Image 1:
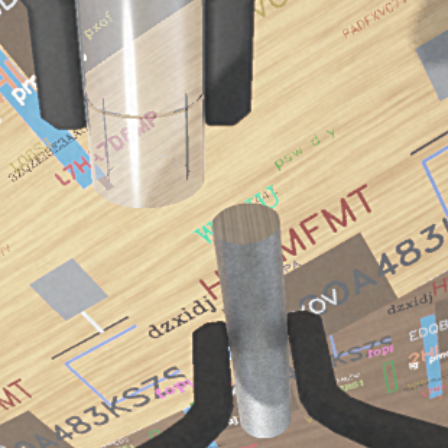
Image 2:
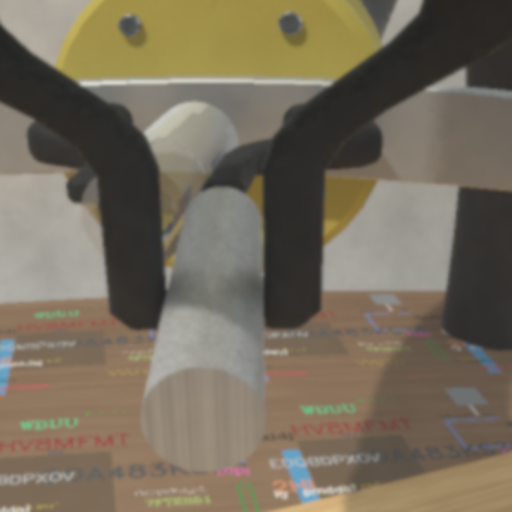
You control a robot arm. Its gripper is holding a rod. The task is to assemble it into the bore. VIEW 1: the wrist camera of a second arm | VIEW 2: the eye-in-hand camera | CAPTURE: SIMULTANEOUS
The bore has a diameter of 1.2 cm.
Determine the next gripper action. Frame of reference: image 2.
Swing the rod's tail end 8° to the left, pivoting on its leading end. Move the rod 14.7 mm to the left and 2.0 mm toward the bottom of the picture. Then slide it straight in.
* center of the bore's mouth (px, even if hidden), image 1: (148, 176)
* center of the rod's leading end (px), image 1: (245, 222)
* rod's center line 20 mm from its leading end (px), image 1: (255, 315)
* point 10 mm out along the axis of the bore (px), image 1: (151, 230)
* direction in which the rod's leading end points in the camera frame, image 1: [-0.17, -0.80, -0.58]
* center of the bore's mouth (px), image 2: (134, 216)
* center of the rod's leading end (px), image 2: (222, 223)
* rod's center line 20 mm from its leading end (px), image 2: (216, 282)
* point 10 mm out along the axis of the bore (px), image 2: (115, 239)
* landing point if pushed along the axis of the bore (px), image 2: (231, 207)
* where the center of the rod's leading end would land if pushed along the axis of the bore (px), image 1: (247, 181)

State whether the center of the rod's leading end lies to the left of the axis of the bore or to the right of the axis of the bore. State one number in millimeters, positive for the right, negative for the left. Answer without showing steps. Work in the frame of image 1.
14.8

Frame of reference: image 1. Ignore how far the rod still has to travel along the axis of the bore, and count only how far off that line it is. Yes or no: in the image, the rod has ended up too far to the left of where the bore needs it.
No

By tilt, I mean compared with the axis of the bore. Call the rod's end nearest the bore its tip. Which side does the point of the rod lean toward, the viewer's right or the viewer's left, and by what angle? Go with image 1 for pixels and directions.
The viewer's left, 8°

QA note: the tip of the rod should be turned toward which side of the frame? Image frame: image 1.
Right
